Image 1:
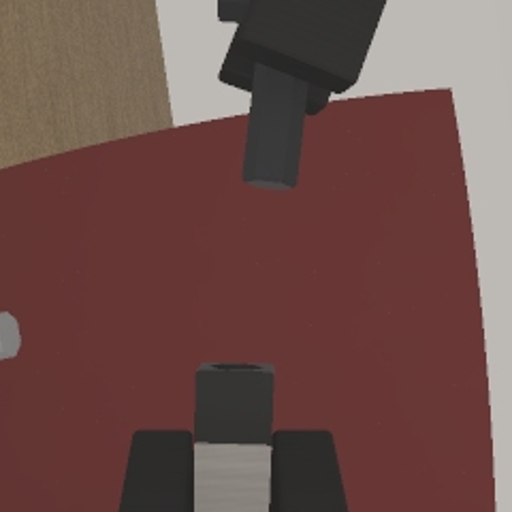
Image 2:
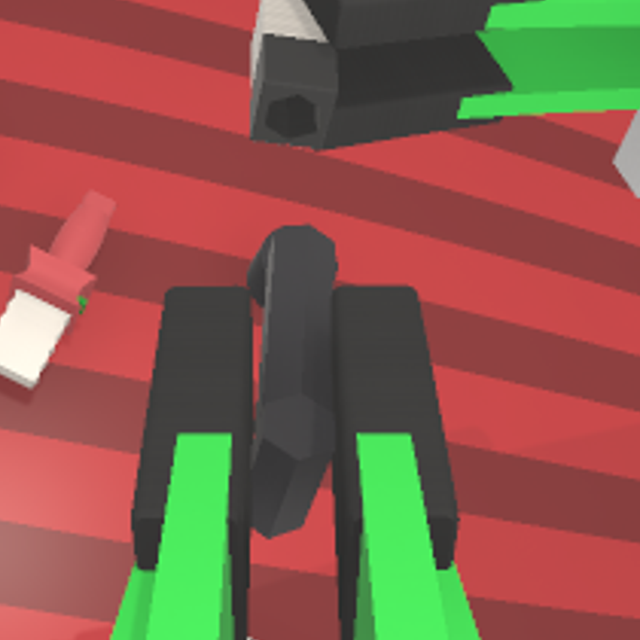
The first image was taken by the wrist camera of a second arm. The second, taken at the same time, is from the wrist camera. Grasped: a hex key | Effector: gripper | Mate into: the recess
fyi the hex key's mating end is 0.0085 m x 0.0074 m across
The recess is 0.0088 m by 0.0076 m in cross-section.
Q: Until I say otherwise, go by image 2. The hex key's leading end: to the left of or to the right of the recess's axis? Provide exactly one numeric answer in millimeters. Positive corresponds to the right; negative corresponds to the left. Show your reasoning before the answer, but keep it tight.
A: Tip at (301, 246), recess at (293, 117)
Gap along the axis ≈ 28.5 mm
Pushed straight in, it lands at (297, 94)
Its miss has a component of 5.0 px to the right
Scale that way ≈ 7.12 px/mm
Offset = 5.0 / 7.12 = 0.7 mm
So: 0.7
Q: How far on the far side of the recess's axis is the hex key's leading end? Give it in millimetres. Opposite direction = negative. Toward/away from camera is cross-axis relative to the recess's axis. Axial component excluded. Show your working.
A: Image 2: tip at (301, 246), recess at (293, 117)
Image 1: tip at (268, 185), recess at (236, 366)
Let g be the gap along the axis, d the offset away from image 2's camera, and s the offset to the right in image 2
s ≈ 0.7 mm
In image 2 it looks 15.7 mm out along the axis: 0.66 g + 0.75 d = 15.7
In image 1 it looks 28.3 mm out along the axis: 0.99 g - 0.02 d - 0.12 s = 28.3
Solving: g = 28.6 mm, d = -4.2 mm
So: -4.2
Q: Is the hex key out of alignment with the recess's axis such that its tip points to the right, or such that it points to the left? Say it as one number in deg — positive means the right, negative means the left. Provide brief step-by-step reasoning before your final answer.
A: Tip at (301, 246)
30 mm back along its center line: (291, 443)
If it were straight, that would be at (305, 459)
The difference has a component of 13.7 px to the left
At about 9.57 px/mm, that's 13.7 / 9.57 = 1.4 mm
Its rear end leans asin(1.4 / 30) = 3° that way, so its tip points to the right
So: 3
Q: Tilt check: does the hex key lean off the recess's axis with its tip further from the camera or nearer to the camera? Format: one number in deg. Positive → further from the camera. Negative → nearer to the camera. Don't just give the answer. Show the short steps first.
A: If it were straight, the hex key would be seen about 48° from end-on
It's seen about 43° from end-on
Its rear end leans 48 - 43 = 5° nearer to the camera, so its tip points further from the camera
So: 5
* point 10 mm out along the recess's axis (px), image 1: (237, 302)
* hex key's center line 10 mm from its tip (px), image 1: (275, 123)
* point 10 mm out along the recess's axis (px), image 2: (294, 165)
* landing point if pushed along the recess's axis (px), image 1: (264, 367)
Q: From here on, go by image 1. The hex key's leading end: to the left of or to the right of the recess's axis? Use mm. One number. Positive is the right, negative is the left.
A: 4.3
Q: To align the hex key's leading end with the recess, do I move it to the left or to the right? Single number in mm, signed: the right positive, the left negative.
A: -4.3
